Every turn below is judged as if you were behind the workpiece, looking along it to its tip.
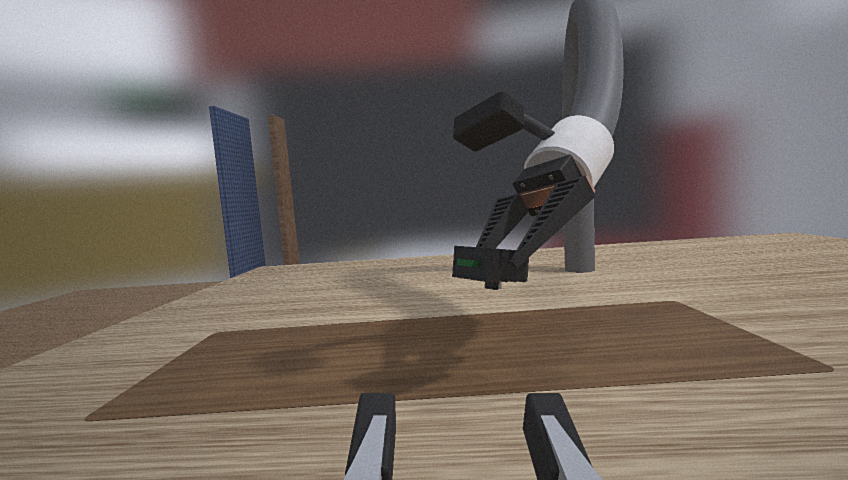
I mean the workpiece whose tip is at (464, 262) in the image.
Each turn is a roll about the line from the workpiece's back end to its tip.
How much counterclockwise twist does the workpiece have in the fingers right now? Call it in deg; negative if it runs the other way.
10
